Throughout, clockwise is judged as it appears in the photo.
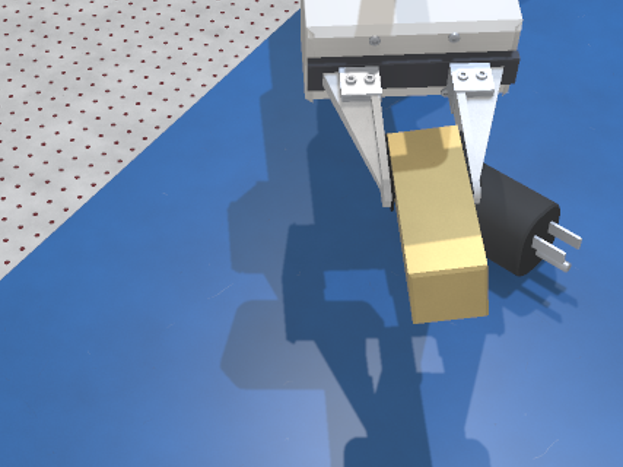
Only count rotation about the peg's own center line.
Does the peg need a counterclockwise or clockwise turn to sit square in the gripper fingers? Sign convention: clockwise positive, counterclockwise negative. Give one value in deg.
7
